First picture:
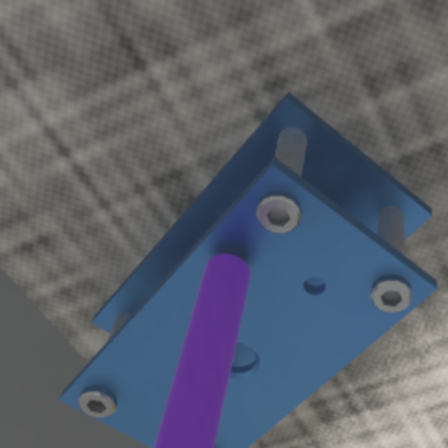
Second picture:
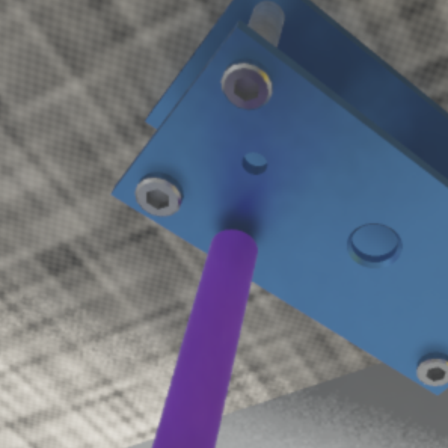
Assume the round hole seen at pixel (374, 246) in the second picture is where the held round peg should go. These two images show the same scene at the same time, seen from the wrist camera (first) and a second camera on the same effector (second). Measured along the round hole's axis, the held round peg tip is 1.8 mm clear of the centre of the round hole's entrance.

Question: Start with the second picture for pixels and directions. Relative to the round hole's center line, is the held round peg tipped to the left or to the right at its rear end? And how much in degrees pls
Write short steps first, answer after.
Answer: Tip at (235, 245)
30 mm back along its center line: (200, 381)
If it were straight, that would be at (200, 381)
The difference has a component of 0.0 px to the left
At about 7.79 px/mm, that's 0.0 / 7.79 = 0.0 mm
Its rear end leans asin(0.0 / 30) = 0° that way
Final answer: 0°

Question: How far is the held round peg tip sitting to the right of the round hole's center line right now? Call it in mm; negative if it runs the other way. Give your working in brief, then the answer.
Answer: Tip at (235, 245), round hole at (374, 246)
Gap along the axis ≈ 1.8 mm
Pushed straight in, it lands at (236, 238)
Its miss has a component of 137.3 px to the left
Scale that way ≈ 6.33 px/mm
Offset = 137.3 / 6.33 = 21.7 mm
Final answer: -21.7

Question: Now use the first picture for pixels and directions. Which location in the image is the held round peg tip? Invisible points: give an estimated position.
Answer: (228, 269)

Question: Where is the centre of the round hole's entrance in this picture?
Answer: (234, 360)

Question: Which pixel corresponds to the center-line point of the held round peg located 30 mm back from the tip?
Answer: (196, 400)

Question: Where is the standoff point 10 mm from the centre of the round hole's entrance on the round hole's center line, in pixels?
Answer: (226, 399)

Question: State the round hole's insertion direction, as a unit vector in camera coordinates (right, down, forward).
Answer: [0.00, -0.67, 0.75]

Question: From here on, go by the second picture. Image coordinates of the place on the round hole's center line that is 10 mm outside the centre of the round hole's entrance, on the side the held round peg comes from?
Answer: (372, 285)

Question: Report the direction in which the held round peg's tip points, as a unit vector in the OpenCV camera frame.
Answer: [0.00, -0.67, 0.75]

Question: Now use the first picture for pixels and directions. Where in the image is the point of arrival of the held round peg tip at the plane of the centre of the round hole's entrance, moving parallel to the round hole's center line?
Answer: (230, 262)

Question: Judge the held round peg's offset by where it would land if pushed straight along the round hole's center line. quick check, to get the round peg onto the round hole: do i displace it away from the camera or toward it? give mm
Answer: away from the camera, 21.4 mm

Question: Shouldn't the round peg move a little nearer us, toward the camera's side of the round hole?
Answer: No
